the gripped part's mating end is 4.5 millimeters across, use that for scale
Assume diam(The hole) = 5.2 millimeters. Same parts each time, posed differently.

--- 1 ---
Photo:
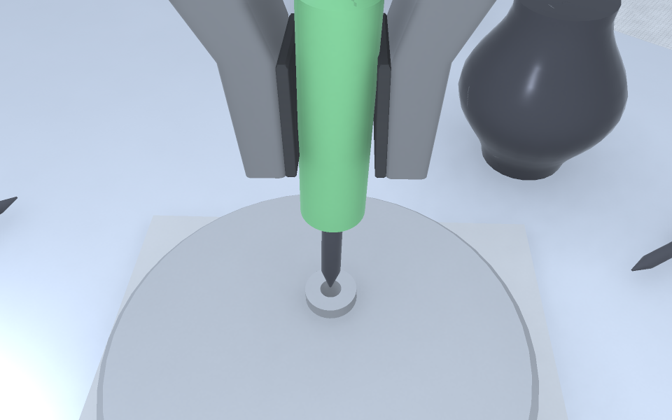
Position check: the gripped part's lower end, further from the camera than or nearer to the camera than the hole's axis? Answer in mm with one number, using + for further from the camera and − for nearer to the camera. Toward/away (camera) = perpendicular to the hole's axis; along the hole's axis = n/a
-1.2
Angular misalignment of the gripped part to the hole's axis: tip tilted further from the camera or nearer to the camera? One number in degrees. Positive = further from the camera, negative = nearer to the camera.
0
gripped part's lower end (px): (330, 286)
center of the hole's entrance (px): (330, 288)

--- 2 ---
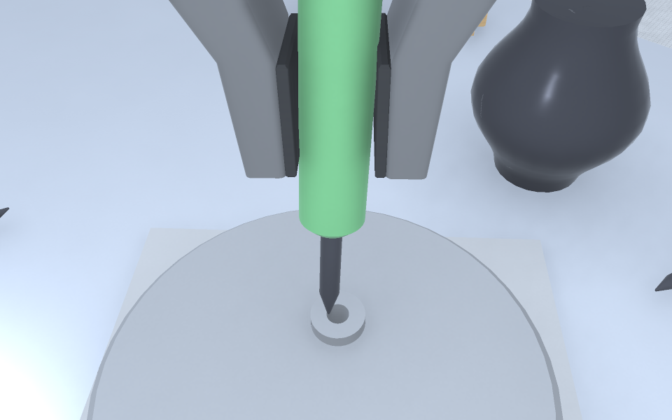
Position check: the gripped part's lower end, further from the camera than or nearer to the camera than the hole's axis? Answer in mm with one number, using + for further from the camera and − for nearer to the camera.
+0.2
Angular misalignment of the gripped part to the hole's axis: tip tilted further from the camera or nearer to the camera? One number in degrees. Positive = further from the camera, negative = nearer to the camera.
-12
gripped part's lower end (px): (328, 313)
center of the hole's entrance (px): (337, 313)

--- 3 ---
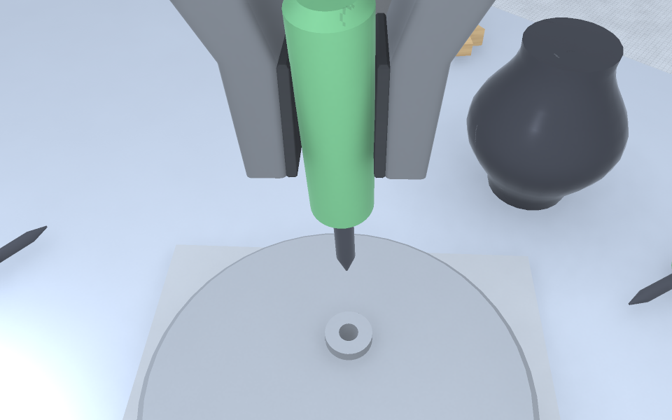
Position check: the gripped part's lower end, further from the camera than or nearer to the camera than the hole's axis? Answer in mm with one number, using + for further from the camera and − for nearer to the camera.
+6.3
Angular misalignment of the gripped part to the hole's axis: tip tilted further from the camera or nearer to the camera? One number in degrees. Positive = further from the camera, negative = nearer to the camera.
+5
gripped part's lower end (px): (346, 269)
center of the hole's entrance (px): (348, 332)

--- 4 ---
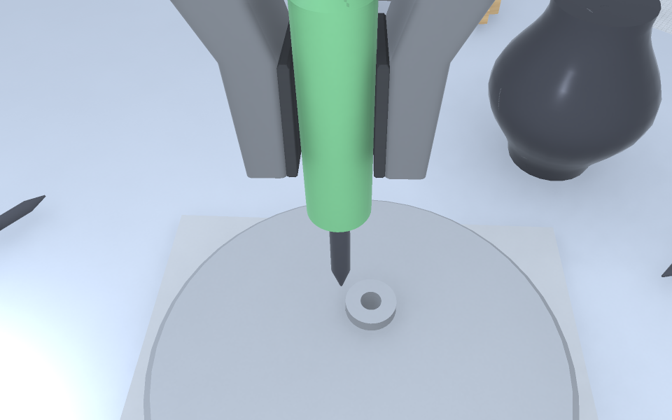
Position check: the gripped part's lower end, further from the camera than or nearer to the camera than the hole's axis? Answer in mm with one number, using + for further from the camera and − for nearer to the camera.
+0.8
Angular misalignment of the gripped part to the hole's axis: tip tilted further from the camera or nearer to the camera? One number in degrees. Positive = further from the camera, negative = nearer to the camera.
-3
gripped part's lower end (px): (341, 285)
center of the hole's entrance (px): (370, 300)

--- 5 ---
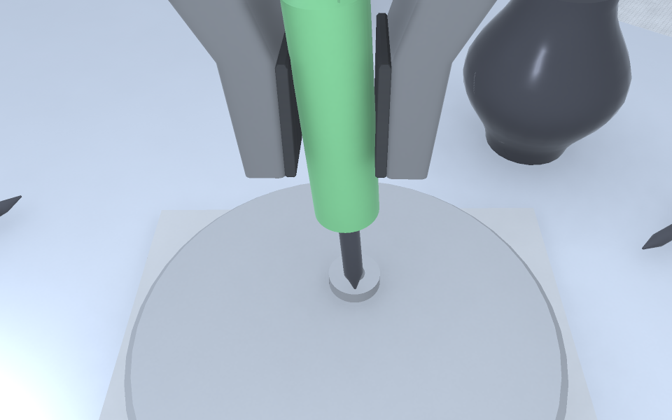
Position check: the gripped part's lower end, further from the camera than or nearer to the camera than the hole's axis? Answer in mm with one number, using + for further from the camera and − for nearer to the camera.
-4.7
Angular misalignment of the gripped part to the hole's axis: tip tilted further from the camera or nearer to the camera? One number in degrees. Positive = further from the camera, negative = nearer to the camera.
-1
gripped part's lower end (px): (355, 288)
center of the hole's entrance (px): (354, 272)
